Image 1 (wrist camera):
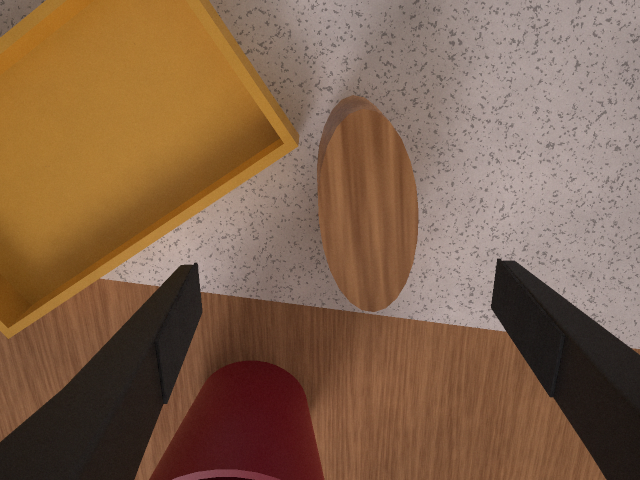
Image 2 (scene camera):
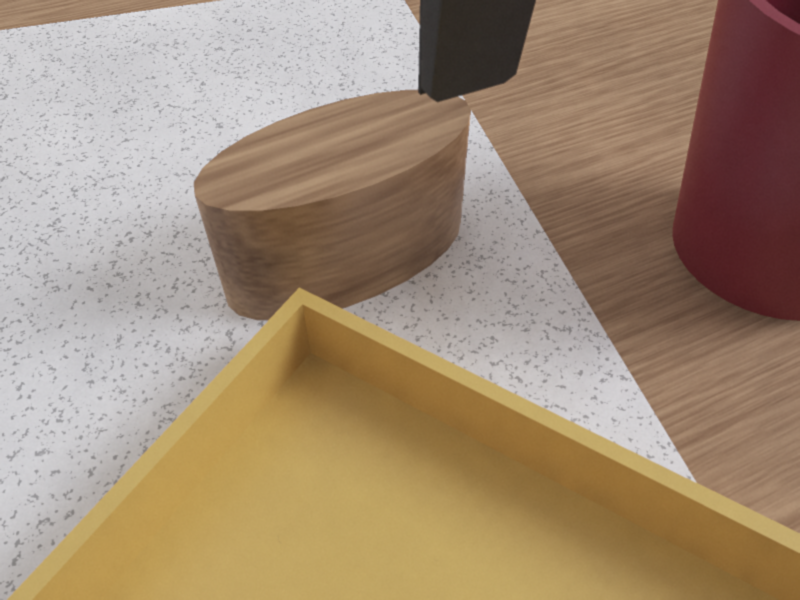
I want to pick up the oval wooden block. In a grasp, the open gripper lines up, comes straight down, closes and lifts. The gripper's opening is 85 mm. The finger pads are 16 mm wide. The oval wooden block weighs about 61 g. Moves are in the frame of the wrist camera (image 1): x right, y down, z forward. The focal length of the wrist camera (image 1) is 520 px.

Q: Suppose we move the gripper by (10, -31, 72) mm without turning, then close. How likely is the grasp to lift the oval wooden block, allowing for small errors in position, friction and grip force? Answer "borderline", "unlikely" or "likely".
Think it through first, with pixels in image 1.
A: Open fingertips: (263, 198) and (462, 196)
Their height above the table: 14 mm
Way in: clear.
The fingers overlap it by 29 mm from their tips.
Width at the pads: 37 mm
Once gripped, the pads press on it head-on.
Weight: about 61 g
Center of mass: (363, 201), 1 mm horizontally from the middle of where it's gripped
The pads can hold that.
Answer: likely
